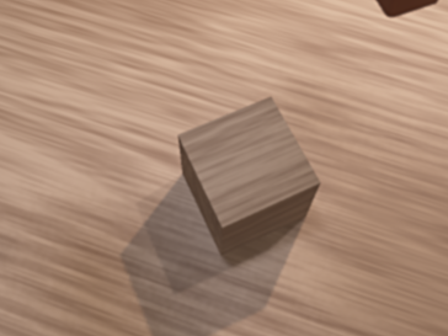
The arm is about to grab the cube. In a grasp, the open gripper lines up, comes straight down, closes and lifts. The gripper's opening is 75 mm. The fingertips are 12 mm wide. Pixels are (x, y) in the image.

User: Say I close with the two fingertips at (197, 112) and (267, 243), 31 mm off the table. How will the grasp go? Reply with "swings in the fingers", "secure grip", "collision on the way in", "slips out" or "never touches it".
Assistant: secure grip
